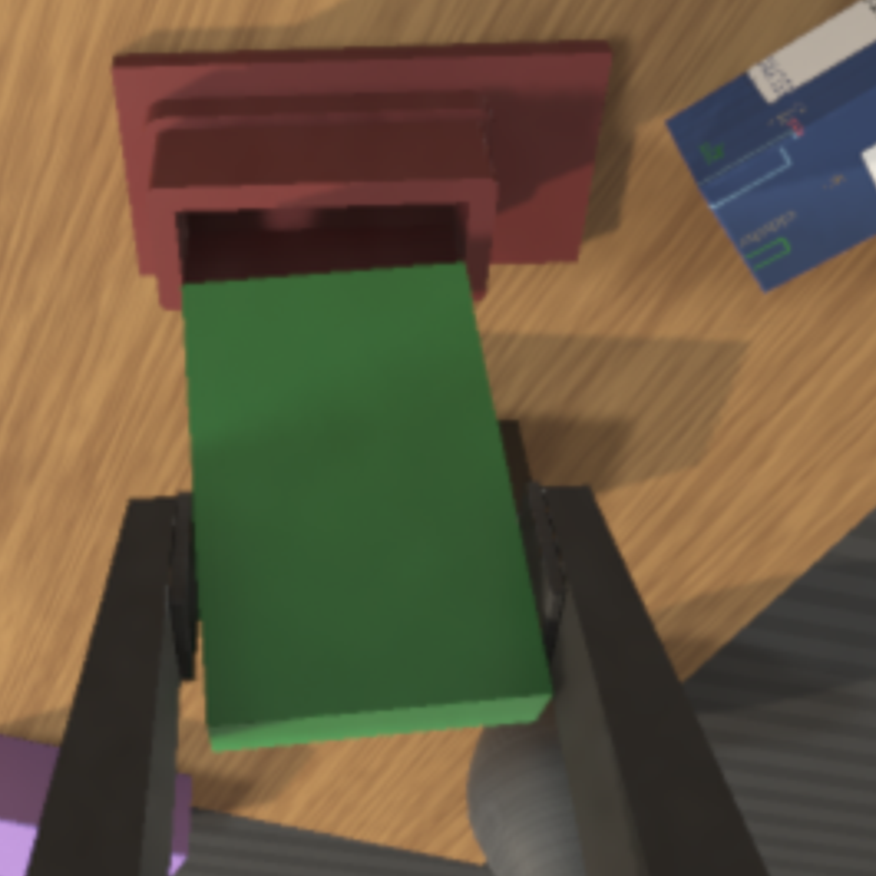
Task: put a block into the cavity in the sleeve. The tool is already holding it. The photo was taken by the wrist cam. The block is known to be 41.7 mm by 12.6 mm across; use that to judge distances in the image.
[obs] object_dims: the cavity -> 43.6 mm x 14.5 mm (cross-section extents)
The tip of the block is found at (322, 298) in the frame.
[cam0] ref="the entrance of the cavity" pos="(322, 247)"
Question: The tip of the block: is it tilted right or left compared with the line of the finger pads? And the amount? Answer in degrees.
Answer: Left, 4.1°
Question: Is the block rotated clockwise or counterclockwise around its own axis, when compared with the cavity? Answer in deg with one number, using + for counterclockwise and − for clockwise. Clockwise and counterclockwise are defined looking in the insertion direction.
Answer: -0.2
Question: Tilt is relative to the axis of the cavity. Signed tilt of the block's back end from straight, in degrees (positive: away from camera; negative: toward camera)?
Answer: +18.9°
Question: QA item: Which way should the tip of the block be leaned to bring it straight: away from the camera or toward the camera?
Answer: The tip should be leaned 18.9° away from the camera.
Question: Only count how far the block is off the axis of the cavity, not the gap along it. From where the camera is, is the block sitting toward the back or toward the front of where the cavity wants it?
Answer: back
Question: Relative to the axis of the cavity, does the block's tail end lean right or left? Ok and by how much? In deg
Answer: Right, 3.3°
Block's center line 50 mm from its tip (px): (363, 615)
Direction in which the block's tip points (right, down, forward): [-0.09, -0.87, 0.49]
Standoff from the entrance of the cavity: 5.7 mm
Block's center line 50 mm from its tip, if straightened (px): (337, 551)
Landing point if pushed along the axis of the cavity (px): (321, 276)
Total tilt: 19.1°
